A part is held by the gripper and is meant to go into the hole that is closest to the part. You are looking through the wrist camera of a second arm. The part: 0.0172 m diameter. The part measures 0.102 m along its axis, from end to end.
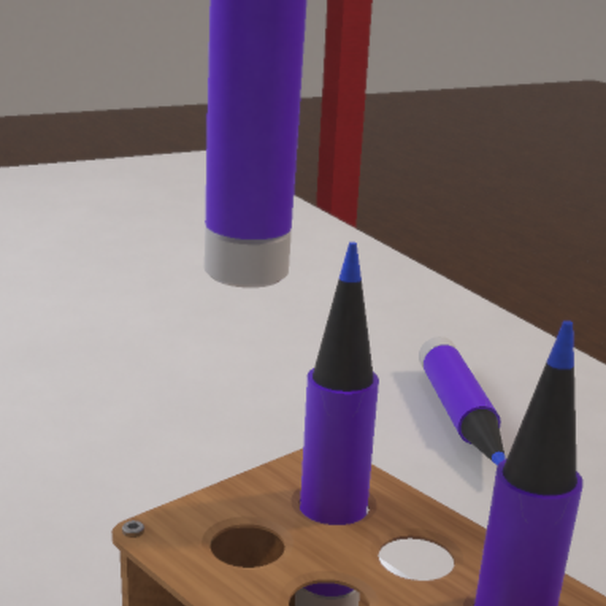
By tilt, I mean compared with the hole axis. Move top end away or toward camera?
away

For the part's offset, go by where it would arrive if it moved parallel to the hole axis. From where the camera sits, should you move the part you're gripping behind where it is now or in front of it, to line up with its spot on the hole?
Behind

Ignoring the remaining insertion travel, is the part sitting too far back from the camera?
No.

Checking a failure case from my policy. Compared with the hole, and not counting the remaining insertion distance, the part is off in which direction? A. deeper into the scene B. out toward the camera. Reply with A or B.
B

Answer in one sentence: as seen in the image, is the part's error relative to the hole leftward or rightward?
Its error is leftward.
